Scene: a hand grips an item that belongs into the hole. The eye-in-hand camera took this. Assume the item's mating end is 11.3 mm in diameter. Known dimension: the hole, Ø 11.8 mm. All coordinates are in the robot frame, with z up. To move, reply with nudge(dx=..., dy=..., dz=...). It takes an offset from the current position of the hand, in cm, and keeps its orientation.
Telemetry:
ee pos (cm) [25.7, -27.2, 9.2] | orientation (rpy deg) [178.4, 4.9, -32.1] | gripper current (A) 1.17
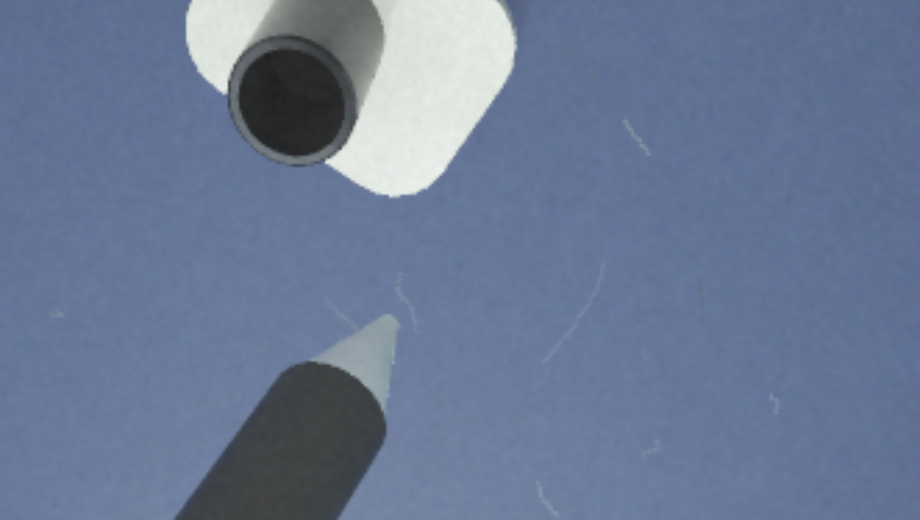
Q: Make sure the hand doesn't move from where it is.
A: nudge(dx=0.0, dy=0.0, dz=0.0)
